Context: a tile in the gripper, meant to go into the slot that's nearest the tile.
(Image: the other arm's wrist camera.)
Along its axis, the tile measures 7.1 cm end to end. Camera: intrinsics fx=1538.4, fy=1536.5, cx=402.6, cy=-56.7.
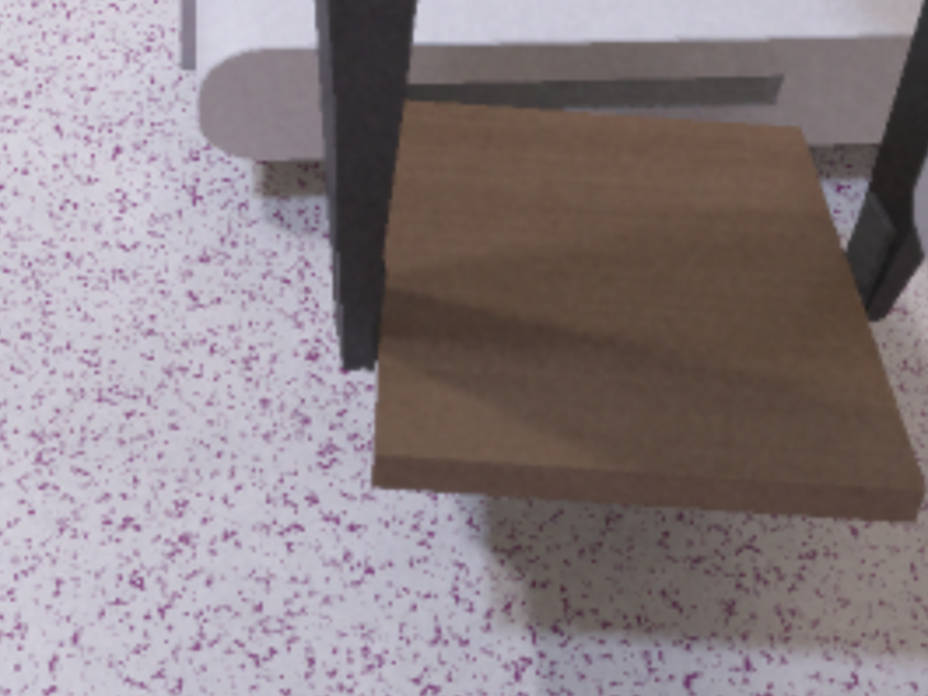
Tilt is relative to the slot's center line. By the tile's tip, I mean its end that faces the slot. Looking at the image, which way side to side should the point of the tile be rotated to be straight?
Left
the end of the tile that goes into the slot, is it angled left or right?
right
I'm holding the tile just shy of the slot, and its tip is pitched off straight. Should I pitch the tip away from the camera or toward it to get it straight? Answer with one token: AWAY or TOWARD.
TOWARD
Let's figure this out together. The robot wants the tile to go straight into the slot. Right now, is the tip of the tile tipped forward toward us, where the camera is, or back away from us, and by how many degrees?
Back away from us, 13 degrees.
